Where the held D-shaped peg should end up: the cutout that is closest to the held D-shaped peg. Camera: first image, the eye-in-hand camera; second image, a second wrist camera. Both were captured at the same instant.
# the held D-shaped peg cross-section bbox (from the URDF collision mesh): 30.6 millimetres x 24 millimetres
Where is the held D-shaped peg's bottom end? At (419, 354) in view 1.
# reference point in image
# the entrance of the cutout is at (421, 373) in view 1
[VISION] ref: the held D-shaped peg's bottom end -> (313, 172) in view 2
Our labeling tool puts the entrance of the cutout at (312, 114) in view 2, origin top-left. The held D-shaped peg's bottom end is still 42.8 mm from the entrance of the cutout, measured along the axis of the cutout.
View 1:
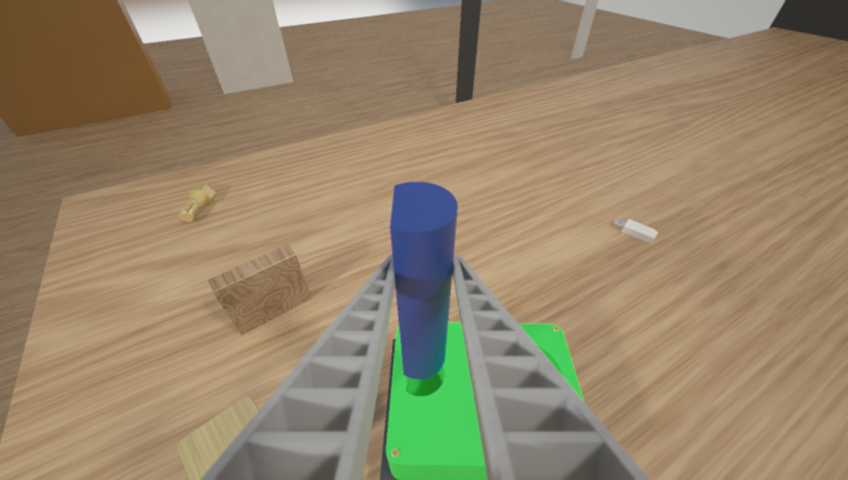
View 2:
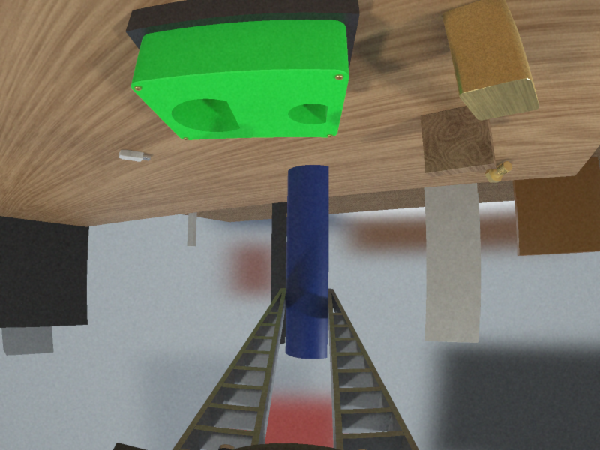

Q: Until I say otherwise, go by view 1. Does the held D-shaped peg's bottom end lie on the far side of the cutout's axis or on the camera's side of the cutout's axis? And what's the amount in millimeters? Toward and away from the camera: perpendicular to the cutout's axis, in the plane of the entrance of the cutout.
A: 10.0 mm to the camera's side
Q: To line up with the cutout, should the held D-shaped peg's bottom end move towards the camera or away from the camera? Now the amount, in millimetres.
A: 10.0 mm away
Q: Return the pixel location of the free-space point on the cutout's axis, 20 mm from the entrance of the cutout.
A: (420, 358)
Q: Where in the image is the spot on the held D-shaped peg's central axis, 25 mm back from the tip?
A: (418, 330)
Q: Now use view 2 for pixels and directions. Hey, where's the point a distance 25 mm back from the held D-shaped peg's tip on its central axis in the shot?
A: (313, 213)
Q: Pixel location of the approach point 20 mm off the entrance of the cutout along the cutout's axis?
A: (312, 142)
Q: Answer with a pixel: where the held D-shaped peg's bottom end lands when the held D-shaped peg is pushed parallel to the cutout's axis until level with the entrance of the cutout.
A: (313, 108)
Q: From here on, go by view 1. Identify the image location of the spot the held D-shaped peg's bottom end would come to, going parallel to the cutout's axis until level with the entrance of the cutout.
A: (419, 387)
